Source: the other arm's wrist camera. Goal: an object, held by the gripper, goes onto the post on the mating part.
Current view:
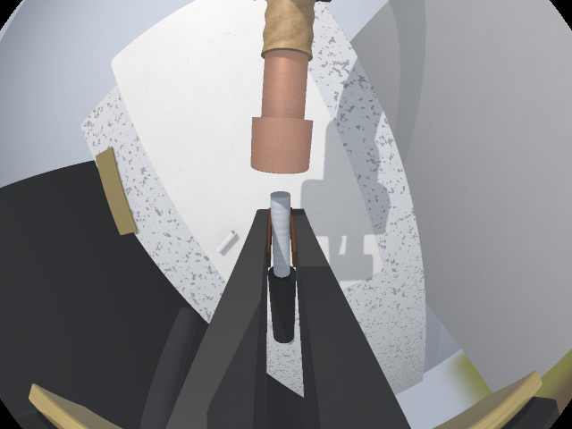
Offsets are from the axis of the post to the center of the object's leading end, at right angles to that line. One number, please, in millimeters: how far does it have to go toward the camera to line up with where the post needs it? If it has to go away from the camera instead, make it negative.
-6.7 mm
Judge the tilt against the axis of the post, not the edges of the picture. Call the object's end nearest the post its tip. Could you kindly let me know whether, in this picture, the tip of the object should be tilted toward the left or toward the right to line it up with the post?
The tip should be tilted toward the right.
